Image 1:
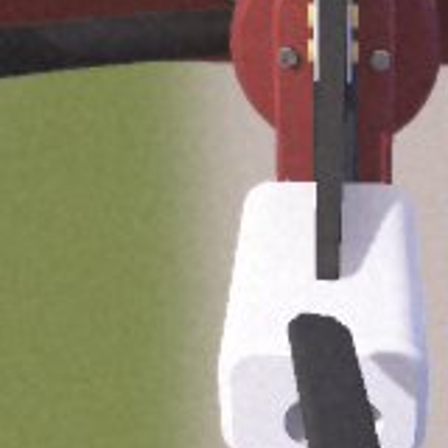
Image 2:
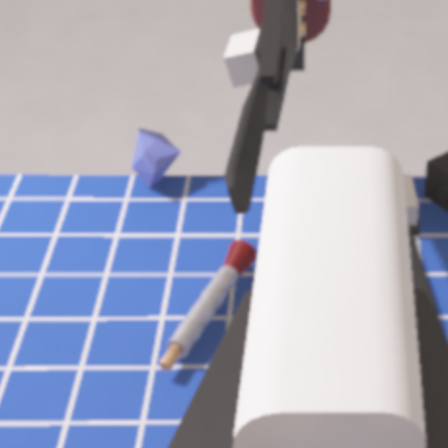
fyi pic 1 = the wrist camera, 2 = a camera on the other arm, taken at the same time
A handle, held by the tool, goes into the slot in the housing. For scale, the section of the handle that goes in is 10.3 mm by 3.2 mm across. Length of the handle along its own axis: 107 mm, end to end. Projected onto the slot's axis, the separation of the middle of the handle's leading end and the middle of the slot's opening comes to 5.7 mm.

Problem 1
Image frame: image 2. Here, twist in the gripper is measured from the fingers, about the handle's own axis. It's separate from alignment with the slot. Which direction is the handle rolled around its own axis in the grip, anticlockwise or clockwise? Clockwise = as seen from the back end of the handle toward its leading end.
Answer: clockwise

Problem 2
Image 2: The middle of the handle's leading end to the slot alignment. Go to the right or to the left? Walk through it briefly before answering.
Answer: Leading end at (235, 200), slot at (352, 227)
Gap along the axis ≈ 5.7 mm
Pushed straight in, it lands at (232, 217)
Its miss has a component of 120.8 px to the left
Scale that way ≈ 5.14 px/mm
Offset = 120.8 / 5.14 = 23.5 mm
Final answer: right

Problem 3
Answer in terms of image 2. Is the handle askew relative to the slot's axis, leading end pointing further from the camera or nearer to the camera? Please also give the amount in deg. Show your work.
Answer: Leading end at (235, 200)
50 mm back along its center line: (256, 109)
If it were straight, that would be at (256, 85)
The difference has a component of 22.7 px further from the camera
At about 3.68 px/mm, that's 22.7 / 3.68 = 6.2 mm
Its back end leans asin(6.2 / 50) = 7° that way, so its leading end points nearer to the camera
Final answer: nearer, 7°

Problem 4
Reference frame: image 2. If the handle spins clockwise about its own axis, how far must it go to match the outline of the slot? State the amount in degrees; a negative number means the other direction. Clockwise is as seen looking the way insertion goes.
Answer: -13
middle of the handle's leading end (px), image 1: (316, 319)
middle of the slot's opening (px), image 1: (333, 423)
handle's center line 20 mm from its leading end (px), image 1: (330, 384)
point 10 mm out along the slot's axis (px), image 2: (352, 198)
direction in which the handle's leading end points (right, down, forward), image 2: [0.02, 0.52, -0.85]
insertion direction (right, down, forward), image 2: [0.02, 0.62, -0.78]
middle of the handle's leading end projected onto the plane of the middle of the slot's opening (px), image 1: (317, 302)

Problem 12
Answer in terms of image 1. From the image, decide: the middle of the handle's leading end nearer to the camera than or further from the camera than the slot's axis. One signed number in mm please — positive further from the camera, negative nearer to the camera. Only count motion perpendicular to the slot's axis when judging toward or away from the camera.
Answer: -23.2

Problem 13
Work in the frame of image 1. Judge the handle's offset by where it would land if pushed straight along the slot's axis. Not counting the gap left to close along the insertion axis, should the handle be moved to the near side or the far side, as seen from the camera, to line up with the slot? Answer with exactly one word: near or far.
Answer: far

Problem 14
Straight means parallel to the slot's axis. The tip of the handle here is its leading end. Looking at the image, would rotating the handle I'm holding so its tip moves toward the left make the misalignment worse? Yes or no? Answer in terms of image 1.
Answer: Yes

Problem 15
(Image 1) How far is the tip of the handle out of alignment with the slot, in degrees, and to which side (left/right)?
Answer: 7 degrees, left
